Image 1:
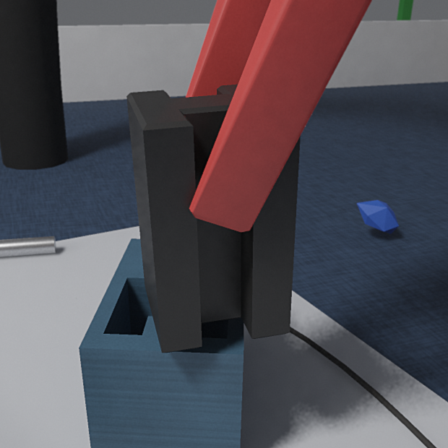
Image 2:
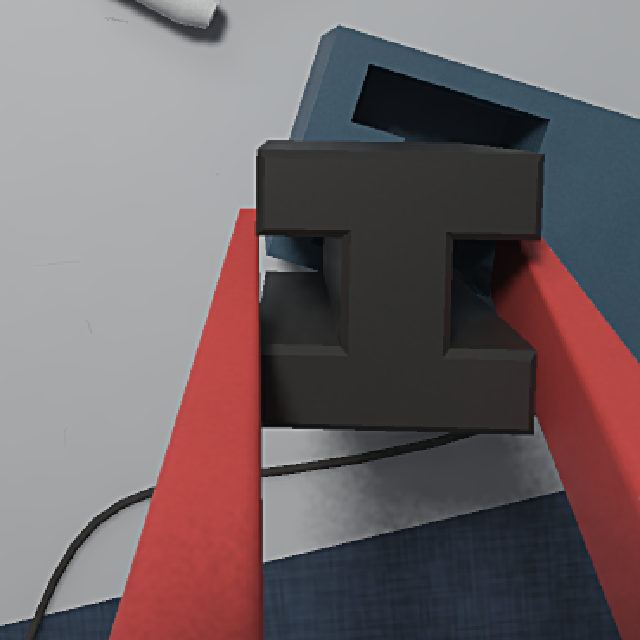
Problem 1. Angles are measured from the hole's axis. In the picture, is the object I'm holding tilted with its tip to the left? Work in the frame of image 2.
No

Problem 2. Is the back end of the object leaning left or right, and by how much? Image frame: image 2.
Left, 3°

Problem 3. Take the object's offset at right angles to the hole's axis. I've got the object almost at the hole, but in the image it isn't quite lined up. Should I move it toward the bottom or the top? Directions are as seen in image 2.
top

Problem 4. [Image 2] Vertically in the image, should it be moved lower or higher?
Higher

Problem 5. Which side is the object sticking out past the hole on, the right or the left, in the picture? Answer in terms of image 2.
left

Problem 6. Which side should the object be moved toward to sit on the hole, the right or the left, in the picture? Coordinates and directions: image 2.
right

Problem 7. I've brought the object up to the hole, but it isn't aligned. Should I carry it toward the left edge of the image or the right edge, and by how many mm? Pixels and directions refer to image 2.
The right edge, 15.8 mm

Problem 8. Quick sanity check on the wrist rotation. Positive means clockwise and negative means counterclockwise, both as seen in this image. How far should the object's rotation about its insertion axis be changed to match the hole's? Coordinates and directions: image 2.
16°

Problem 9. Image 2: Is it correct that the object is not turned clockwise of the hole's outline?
Yes

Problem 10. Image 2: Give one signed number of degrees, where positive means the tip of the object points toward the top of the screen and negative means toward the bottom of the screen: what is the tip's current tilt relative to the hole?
-2

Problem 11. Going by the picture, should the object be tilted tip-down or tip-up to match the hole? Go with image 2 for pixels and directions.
tip-up

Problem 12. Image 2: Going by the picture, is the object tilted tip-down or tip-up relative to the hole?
tip-down
